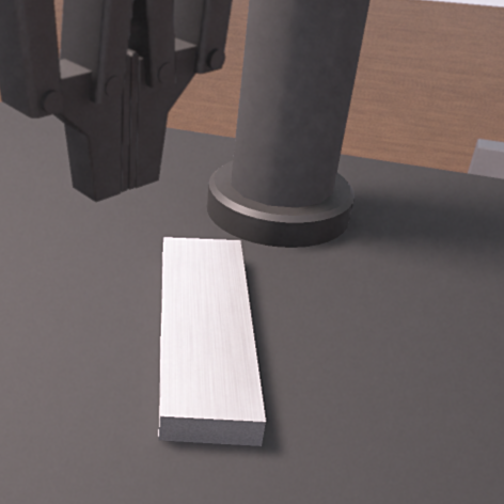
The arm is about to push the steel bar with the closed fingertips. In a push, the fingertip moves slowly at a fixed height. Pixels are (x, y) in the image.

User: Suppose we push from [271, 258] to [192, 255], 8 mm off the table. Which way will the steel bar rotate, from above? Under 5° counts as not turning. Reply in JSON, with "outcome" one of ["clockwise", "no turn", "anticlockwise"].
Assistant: {"outcome": "anticlockwise"}
